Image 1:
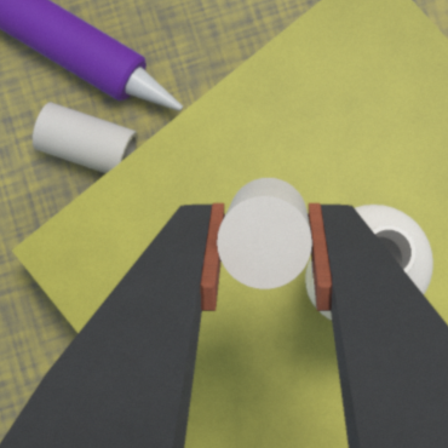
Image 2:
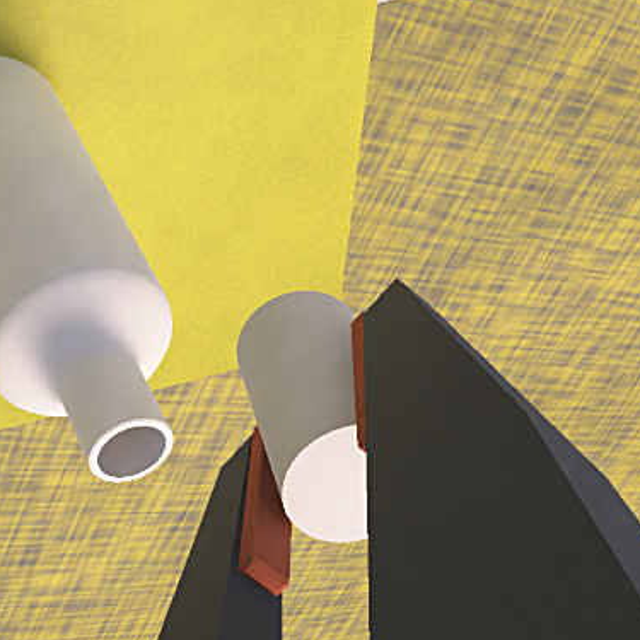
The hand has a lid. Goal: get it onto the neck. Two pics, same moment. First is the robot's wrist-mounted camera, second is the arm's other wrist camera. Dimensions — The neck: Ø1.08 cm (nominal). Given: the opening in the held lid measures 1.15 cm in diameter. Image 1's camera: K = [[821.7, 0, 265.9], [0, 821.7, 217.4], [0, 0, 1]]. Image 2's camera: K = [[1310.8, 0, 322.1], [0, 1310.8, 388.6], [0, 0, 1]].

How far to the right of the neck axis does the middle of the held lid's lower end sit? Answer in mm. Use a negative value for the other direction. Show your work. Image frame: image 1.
Leading end at x=268, y=216, neck at x=388, y=251
Gap along the axis ≈ 2.3 mm
Pushed straight on, it lands at x=268, y=218
Its miss has a component of 120.5 px left
Scale that way ≈ 5.12 px/mm
Offset = 120.5 / 5.12 = 23.5 mm
Final answer: -23.5
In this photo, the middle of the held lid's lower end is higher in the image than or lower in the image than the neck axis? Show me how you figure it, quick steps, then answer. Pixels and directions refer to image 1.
Leading end at x=268, y=216, neck at x=388, y=251
Gap along the axis ≈ 2.3 mm
Pushed straight on, it lands at x=268, y=218
Its miss has a component of 33.8 px toward the top of the picture
Scale that way ≈ 5.08 px/mm
Offset = 33.8 / 5.08 = 6.7 mm
Final answer: Higher
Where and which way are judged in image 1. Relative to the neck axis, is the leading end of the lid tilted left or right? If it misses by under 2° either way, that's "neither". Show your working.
Leading end at x=268, y=216
20 mm back along its center line: x=265, y=234
If it were straight, that would be at x=268, y=198
The difference has a component of 2.7 px left
At about 5.91 px/mm, that's 2.7 / 5.91 = 0.5 mm
Its rear end leans asin(0.5 / 20) = 1° that way, so its leading end points right
Final answer: neither
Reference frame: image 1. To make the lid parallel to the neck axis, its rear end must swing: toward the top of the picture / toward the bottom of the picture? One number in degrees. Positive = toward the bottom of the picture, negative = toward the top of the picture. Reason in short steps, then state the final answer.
Leading end at x=268, y=216
20 mm back along its center line: x=265, y=234
If it were straight, that would be at x=268, y=198
The difference has a component of 34.8 px toward the bottom of the picture
At about 5.85 px/mm, that's 34.8 / 5.85 = 5.9 mm
Its rear end leans asin(5.9 / 20) = 17° that way, so its leading end points toward the top of the picture
Final answer: -17
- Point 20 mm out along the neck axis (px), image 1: x=406, y=239
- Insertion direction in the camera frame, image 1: [0.00, 0.15, 0.99]
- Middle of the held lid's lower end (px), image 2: x=298, y=344
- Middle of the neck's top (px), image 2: x=132, y=452
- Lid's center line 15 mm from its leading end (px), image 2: x=326, y=415
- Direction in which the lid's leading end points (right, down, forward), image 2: [-0.22, -0.54, 0.81]
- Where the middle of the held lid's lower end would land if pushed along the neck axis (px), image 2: x=290, y=332
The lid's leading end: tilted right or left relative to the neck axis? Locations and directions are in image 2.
Right
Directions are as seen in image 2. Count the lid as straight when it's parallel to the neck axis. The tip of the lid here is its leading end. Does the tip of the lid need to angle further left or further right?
Further left
